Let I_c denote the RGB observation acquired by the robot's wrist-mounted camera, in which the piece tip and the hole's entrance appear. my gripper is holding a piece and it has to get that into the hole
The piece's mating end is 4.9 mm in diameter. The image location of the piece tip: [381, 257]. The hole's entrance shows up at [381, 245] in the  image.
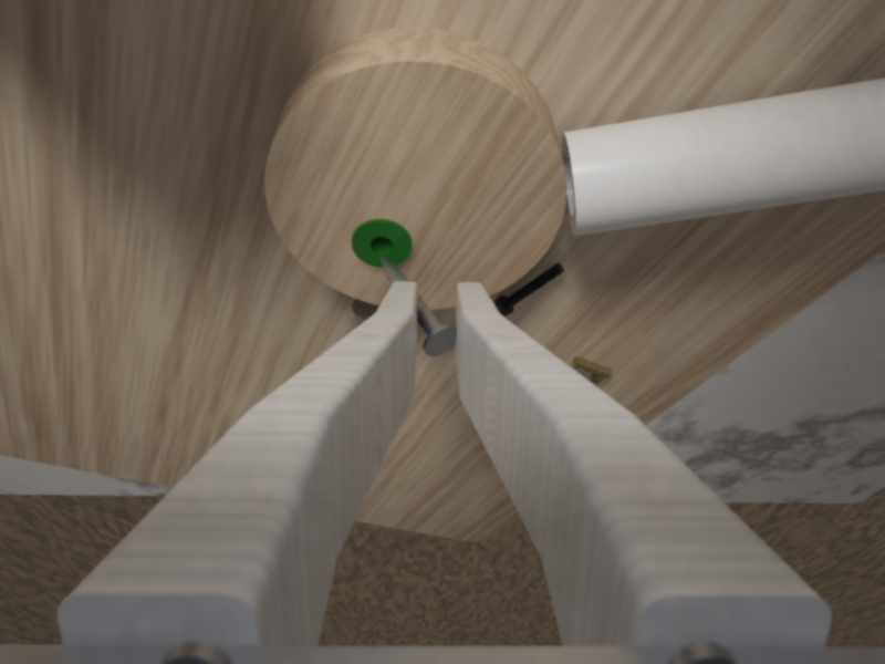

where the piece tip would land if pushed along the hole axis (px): [381, 256]
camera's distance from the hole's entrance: 17.6 cm
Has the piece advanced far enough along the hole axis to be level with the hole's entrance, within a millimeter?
yes
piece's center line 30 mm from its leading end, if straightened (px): [374, 334]
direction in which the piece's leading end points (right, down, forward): [-0.49, -0.68, 0.55]
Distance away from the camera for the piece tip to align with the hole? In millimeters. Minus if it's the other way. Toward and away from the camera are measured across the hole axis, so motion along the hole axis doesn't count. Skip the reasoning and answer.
-4.2
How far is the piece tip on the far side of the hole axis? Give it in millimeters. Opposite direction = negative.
4.2
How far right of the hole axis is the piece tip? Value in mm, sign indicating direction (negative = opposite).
0.3
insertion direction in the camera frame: [0.00, -0.76, 0.65]
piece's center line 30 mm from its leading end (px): [430, 325]
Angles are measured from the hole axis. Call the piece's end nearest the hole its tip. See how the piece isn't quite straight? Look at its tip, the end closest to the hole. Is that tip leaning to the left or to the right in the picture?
Left
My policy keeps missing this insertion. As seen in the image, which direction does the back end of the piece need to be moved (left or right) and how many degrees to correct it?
Left, 29 degrees
